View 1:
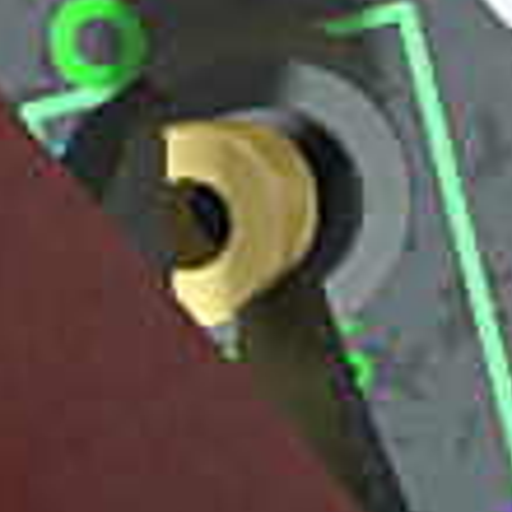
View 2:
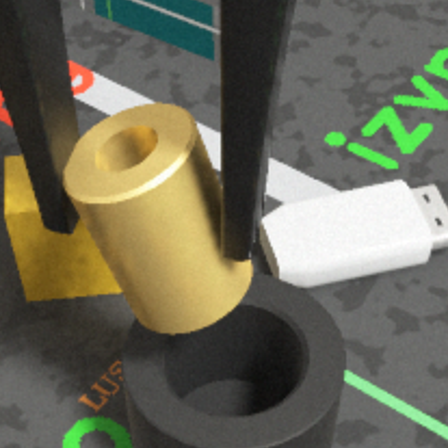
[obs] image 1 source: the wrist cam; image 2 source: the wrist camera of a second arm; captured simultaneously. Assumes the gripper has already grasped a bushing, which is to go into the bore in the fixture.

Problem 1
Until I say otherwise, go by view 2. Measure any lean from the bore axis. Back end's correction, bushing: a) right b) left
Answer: a

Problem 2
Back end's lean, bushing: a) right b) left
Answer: b

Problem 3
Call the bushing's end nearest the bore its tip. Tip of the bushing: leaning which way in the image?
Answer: Right

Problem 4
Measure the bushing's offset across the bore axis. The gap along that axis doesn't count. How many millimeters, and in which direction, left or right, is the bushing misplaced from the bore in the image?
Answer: 7 mm, left

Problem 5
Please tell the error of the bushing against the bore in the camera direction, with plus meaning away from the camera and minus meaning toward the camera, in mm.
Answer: +2 mm

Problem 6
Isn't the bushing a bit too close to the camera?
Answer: No

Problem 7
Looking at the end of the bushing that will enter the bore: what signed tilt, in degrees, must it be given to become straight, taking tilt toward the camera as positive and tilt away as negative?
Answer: -5.0°
